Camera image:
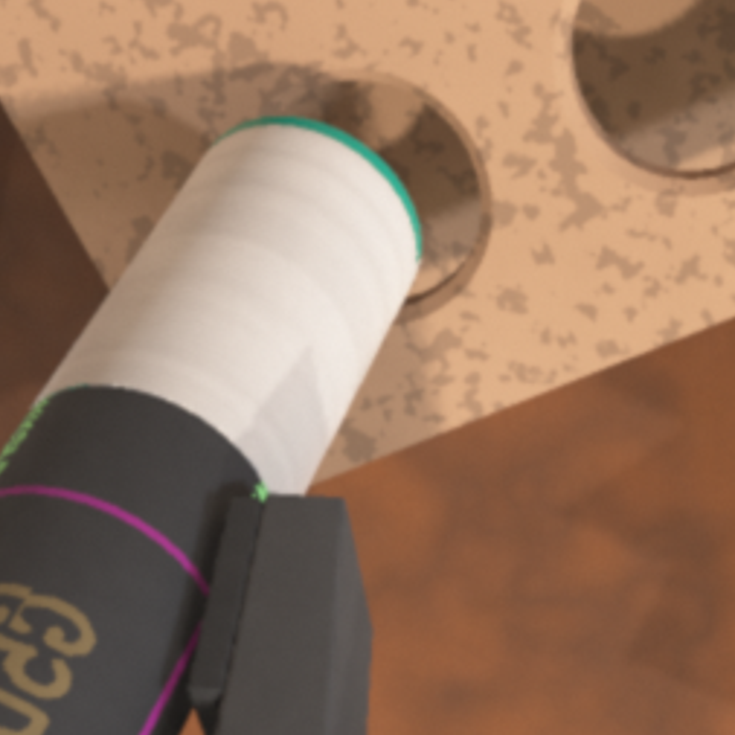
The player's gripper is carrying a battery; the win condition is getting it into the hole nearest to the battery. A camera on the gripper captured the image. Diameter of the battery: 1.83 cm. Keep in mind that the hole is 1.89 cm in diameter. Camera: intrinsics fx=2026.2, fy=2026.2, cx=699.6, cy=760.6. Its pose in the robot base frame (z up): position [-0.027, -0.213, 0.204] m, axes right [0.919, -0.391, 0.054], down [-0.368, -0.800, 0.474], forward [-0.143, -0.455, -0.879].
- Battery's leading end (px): x=310, y=219
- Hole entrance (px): x=364, y=201
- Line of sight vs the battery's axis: 38.3°
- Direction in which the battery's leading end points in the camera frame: [0.19, -0.72, 0.67]
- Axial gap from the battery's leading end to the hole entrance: 6.5 mm
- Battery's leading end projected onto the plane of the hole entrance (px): x=327, y=197

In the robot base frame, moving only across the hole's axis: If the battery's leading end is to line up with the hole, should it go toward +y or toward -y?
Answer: -y

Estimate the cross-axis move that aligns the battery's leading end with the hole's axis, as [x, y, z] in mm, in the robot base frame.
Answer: [2.7, -1.5, 0.3]

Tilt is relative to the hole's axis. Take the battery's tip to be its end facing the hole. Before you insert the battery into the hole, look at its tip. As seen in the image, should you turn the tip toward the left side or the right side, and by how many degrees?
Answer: The left side, 8.5 degrees

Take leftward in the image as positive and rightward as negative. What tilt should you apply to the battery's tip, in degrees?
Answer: 8.5°

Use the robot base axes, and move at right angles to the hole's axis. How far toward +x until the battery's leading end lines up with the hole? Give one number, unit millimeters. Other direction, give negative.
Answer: +2.7

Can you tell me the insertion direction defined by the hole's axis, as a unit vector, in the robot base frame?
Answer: [0.11, 0.00, -0.99]

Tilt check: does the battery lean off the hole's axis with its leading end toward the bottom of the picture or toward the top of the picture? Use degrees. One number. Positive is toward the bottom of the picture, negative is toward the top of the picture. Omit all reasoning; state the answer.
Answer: -15.8

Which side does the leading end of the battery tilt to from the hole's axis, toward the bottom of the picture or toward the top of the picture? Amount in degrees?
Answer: Up, 15.8°
